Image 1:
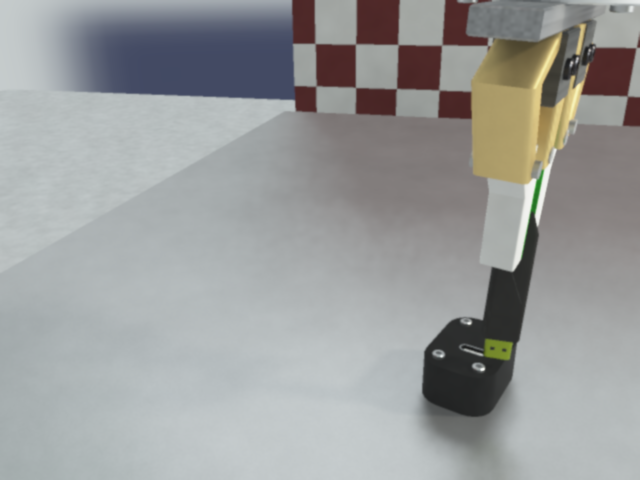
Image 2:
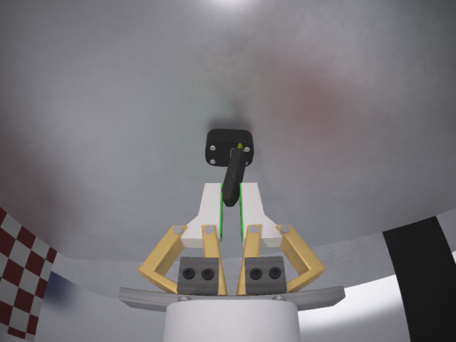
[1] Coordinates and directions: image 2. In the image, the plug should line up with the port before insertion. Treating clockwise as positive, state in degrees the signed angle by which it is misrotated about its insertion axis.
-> -24°
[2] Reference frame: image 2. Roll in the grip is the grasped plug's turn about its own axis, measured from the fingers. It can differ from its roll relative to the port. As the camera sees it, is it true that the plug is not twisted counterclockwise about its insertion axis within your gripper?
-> No
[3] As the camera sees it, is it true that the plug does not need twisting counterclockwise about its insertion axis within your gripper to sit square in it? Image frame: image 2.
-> Yes
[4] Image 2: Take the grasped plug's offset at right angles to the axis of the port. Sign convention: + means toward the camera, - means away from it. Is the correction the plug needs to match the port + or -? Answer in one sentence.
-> The correction is -.
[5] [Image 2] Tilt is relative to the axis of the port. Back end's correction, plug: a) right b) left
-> a
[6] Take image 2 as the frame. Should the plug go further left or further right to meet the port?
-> left
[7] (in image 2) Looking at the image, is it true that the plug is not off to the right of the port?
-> No
